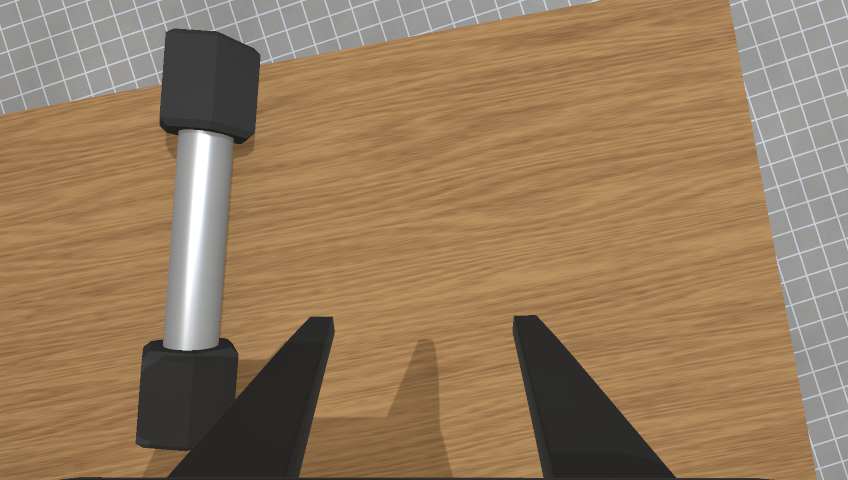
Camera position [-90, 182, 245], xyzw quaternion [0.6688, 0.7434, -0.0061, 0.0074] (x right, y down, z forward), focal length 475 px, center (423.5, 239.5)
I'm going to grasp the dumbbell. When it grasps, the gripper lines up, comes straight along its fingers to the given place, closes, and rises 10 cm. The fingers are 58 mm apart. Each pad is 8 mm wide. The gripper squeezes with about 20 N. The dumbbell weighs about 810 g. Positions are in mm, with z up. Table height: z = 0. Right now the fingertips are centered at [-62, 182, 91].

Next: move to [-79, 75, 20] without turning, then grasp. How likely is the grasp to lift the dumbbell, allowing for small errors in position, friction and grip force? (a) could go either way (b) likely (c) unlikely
a
